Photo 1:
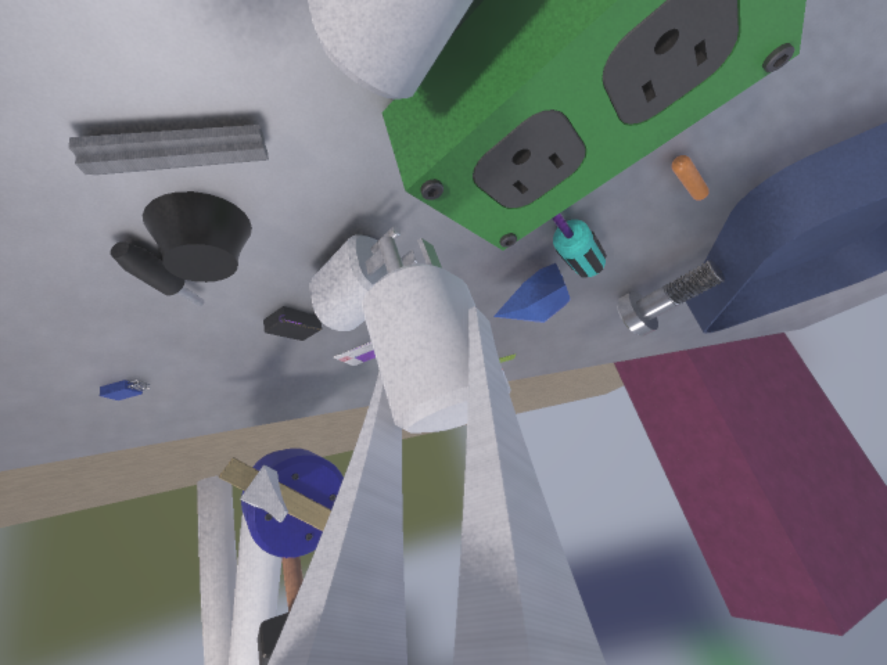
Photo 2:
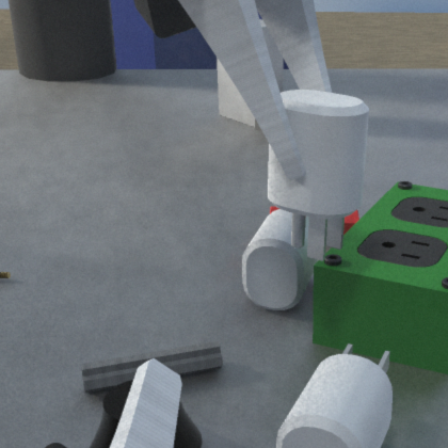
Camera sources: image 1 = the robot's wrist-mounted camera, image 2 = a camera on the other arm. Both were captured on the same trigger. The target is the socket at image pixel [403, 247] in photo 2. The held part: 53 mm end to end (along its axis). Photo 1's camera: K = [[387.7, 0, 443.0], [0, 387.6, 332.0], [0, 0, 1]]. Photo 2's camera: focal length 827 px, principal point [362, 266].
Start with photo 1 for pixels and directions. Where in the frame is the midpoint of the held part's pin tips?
[399, 247]
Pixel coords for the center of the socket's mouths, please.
[530, 166]
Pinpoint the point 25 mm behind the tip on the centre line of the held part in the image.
[424, 318]
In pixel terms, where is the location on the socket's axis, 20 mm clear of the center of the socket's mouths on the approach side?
[555, 218]
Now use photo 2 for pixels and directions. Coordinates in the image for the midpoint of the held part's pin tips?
[312, 249]
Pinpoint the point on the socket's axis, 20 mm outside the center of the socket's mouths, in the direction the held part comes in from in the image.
[406, 199]
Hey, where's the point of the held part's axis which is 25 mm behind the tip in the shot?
[315, 181]
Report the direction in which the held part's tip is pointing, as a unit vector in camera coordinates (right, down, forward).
[-0.07, 0.92, 0.39]
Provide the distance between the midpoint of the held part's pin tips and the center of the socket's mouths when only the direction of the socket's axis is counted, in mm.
11.6
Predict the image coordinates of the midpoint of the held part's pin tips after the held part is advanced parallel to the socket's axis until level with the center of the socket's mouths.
[311, 279]
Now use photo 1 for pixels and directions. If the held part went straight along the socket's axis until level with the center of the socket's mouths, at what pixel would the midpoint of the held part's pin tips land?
[390, 217]
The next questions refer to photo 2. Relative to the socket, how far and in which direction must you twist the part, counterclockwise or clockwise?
Twist it 6° counterclockwise.
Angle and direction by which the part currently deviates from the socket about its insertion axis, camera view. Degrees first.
6° clockwise
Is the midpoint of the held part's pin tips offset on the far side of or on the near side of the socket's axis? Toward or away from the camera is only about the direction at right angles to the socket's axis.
Near side
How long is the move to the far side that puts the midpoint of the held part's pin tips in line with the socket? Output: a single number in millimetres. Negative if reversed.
30.0
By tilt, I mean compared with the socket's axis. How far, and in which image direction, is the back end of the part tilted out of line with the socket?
2° to the right
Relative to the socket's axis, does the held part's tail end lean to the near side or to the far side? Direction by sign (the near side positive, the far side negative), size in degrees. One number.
-3
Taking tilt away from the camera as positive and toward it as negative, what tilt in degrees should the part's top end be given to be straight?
-3°
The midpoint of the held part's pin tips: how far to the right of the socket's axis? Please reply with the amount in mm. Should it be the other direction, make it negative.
-33.4
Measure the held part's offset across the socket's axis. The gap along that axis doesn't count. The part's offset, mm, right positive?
-33.4 mm
